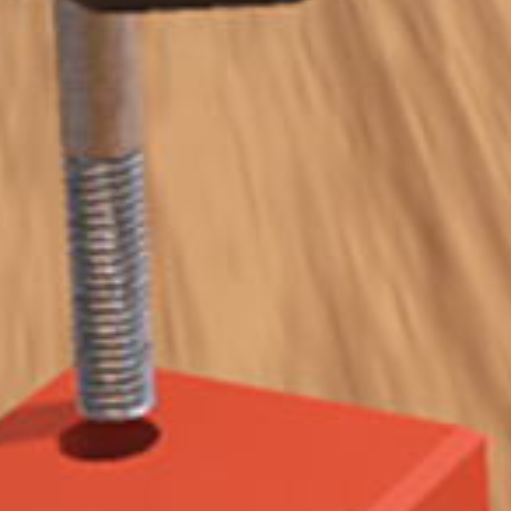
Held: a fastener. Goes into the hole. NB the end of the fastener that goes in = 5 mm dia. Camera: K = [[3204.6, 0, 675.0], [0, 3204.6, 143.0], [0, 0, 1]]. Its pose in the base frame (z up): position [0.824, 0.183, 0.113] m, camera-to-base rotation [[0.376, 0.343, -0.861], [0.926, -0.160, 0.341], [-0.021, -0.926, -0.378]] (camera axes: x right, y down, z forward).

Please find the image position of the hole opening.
(108, 438)
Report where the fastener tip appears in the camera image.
(115, 406)
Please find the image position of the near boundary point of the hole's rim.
(110, 462)
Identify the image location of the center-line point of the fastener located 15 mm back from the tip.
(102, 181)
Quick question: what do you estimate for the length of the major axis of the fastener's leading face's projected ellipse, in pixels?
78
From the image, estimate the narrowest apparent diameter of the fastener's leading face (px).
31
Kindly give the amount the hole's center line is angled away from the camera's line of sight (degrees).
63
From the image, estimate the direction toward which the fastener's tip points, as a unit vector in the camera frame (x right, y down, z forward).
[-0.01, 0.94, 0.33]
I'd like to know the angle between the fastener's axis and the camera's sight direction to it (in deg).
67
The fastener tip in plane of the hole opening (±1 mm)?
yes
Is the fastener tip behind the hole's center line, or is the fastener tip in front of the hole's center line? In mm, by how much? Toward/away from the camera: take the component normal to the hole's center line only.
3.8 mm behind
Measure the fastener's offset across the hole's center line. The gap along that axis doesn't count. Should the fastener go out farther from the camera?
No
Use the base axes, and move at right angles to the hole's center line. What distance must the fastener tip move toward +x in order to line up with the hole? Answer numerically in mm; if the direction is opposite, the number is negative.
3.6
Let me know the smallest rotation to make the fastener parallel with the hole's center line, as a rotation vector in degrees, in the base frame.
[3, 2, 0]
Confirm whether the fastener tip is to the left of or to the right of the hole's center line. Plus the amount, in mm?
0.6 mm right
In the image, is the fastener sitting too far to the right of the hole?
Yes
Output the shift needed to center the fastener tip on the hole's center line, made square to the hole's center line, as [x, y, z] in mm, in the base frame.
[3.6, -1.3, 0.0]
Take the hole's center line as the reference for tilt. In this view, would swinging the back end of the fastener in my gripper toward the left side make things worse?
No
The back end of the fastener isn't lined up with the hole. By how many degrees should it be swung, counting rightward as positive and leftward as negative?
-2°
